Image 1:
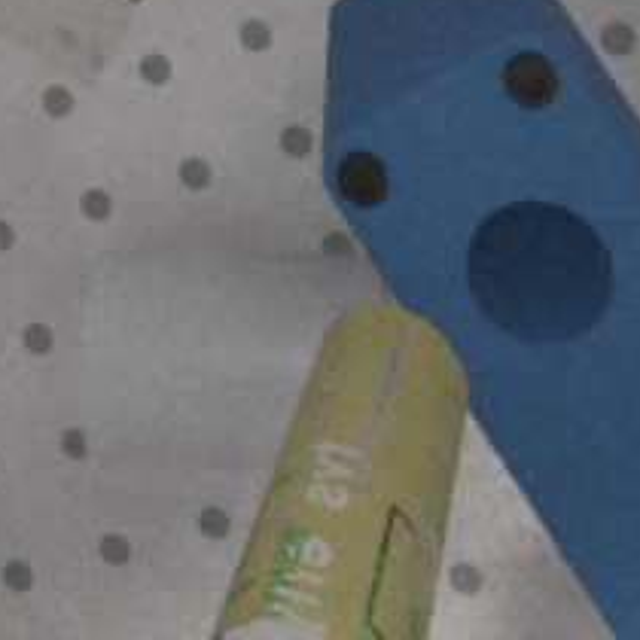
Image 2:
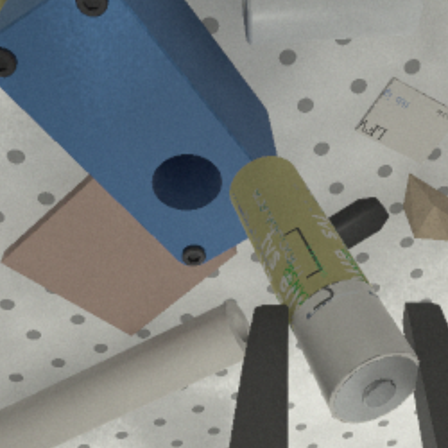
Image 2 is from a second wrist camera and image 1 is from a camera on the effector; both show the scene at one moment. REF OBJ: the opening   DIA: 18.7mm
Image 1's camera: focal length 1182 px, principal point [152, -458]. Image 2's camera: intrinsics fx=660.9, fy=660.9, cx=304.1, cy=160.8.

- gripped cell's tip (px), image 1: [391, 378]
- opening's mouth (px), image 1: [539, 272]
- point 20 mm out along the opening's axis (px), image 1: [566, 377]
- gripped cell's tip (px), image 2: [264, 186]
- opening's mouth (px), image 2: [187, 183]
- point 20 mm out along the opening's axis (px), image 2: [187, 230]
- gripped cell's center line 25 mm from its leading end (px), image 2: [298, 248]
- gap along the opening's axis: 12.6 mm
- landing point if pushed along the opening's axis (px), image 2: [259, 158]
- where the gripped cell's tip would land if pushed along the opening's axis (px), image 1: [388, 313]

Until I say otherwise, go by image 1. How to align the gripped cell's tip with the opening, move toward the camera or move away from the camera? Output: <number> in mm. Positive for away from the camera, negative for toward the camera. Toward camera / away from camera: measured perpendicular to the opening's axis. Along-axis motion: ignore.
-4.4

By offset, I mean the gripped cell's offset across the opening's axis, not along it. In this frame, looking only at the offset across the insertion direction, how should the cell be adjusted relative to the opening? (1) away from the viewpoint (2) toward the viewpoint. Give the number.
2

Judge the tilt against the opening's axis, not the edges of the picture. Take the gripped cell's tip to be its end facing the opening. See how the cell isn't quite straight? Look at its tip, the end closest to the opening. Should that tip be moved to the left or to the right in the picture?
Left
